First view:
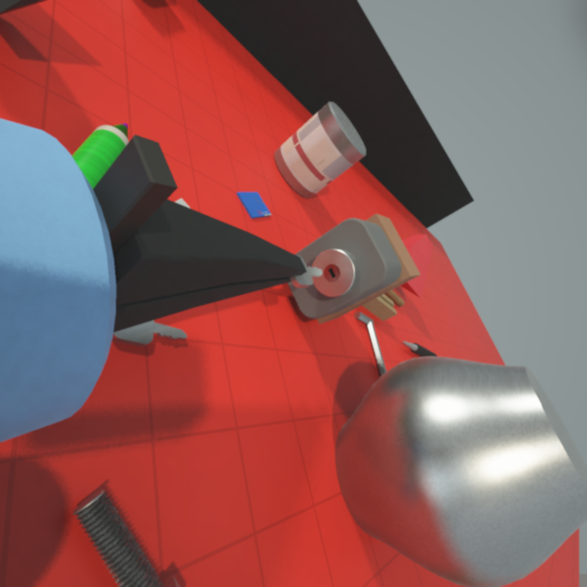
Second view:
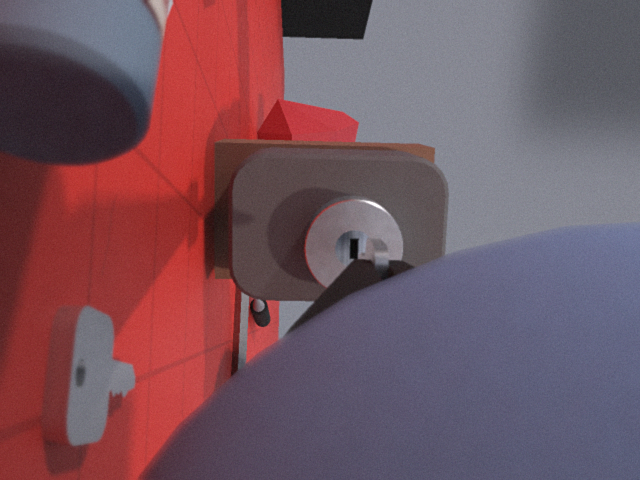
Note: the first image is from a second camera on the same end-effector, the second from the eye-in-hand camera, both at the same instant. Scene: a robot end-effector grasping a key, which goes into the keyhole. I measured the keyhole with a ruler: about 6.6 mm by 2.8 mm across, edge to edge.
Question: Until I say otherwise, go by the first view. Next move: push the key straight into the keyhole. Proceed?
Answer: Not yet. Shift the key 1.4 mm toward the bottom of the picture. Then guide it straight in.
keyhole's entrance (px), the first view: (331, 273)
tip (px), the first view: (320, 271)
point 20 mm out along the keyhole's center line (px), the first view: (317, 274)
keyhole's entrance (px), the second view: (354, 248)
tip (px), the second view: (362, 256)
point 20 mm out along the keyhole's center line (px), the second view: (359, 262)
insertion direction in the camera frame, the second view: [-0.03, -0.19, 0.98]
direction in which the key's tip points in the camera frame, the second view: [-0.06, -0.16, 0.98]
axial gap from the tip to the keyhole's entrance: 17.0 mm
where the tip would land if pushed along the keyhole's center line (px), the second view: (357, 245)
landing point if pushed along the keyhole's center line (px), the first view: (332, 270)
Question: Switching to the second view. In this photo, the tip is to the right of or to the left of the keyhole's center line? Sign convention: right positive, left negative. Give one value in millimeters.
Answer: +1.0
